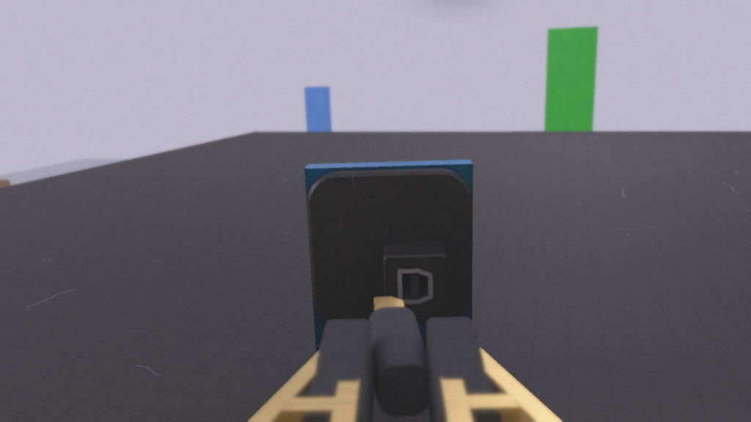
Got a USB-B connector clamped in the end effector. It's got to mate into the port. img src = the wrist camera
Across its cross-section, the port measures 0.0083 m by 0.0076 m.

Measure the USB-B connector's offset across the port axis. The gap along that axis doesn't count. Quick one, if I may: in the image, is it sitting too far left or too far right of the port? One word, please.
left
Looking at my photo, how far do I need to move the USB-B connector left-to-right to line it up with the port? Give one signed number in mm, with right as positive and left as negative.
+7.5 mm
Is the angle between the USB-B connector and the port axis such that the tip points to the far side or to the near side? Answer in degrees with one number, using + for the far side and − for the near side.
1
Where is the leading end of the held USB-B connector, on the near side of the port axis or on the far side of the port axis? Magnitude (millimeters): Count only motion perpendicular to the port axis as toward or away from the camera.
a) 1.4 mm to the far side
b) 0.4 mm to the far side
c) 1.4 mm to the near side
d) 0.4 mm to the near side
c
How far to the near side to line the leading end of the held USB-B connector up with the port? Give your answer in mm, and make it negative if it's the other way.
-1.4
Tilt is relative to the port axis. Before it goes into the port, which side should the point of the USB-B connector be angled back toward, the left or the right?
It should be angled back toward the right.
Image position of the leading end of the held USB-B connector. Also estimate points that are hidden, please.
(388,311)
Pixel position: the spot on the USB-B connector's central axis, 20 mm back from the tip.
(395,345)
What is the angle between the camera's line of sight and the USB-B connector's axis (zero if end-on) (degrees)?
23
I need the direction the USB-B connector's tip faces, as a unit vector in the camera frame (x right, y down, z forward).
[-0.05, -0.21, 0.98]
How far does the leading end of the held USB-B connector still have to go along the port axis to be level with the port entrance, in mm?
20.1 mm
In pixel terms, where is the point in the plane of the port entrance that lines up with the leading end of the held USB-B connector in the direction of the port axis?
(389,282)
